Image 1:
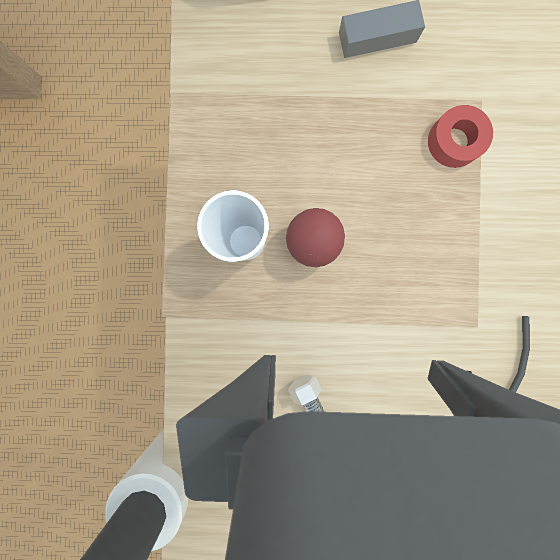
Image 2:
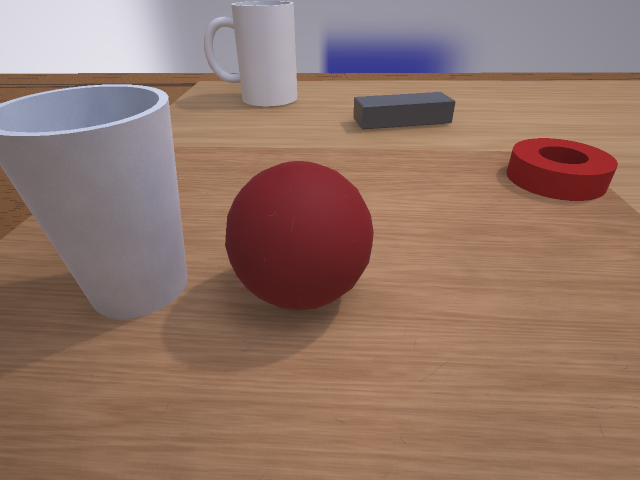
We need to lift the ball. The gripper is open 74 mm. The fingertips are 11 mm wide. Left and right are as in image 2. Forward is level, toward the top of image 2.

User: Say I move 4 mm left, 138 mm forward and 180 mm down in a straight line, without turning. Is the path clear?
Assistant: No.
